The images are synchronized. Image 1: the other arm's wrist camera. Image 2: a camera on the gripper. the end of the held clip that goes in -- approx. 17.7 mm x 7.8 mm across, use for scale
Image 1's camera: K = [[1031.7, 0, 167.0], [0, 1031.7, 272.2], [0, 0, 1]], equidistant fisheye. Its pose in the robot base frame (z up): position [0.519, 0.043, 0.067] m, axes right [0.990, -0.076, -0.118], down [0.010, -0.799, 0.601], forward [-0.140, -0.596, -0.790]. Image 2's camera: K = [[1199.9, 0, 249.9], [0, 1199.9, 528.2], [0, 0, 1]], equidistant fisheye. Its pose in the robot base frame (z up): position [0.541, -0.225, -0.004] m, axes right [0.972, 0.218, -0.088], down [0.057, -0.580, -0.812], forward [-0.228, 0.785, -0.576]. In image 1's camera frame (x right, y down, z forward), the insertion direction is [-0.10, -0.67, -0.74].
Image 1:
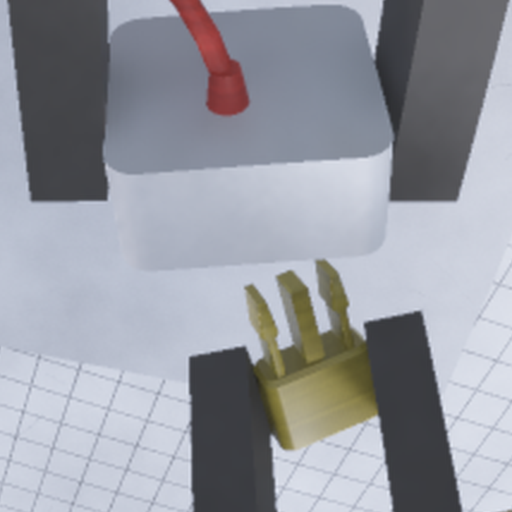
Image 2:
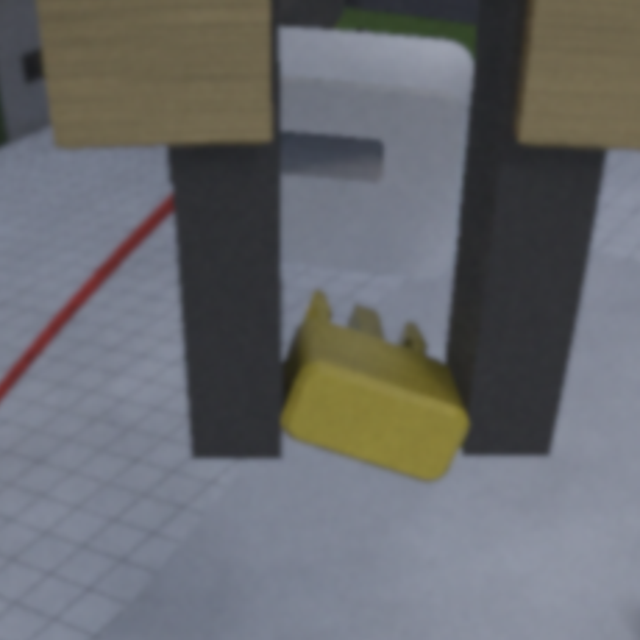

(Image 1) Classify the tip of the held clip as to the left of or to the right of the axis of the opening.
Right

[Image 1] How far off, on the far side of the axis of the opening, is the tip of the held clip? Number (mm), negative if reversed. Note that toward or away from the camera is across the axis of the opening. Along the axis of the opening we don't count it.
11.1

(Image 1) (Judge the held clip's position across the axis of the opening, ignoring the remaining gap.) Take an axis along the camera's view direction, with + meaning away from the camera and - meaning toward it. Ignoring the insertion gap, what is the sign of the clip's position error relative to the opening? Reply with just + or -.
+

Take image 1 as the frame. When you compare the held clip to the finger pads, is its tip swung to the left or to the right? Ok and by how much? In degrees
Right, 0.3°

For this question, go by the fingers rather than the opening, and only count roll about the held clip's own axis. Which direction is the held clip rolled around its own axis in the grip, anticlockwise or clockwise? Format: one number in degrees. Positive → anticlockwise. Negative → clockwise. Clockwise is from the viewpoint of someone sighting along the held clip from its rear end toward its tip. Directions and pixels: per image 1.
-20.0

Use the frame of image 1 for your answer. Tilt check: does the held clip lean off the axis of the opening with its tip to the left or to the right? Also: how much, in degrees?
Left, 11.2°

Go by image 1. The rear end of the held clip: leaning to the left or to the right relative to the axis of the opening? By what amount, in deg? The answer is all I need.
Right, 11.2°

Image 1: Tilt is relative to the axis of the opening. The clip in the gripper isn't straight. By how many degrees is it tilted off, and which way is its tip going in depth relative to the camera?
17.9°, tip away from the camera

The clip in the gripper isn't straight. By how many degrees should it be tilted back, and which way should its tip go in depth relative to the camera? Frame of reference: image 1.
17.9°, tip toward the camera

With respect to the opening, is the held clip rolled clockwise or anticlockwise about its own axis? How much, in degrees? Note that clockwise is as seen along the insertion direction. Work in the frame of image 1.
Clockwise, 18.2°

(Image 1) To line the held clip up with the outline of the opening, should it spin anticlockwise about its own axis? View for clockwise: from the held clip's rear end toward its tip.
Yes
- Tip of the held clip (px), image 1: [290, 279]
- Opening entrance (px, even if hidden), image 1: [235, 203]
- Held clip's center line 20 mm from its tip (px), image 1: [313, 367]
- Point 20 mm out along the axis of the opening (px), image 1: [241, 289]
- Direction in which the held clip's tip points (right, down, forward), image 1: [-0.27, -0.84, -0.47]
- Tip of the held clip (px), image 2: [357, 329]
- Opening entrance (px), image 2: [327, 156]
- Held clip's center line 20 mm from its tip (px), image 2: [367, 382]
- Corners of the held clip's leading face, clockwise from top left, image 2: [314, 288], [417, 323], [398, 370], [296, 336]
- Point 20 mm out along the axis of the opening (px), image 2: [307, 222]
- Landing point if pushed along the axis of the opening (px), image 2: [381, 218]
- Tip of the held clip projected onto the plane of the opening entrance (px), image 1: [288, 152]

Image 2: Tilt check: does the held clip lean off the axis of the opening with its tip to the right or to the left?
Left

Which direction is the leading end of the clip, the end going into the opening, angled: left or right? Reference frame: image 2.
left
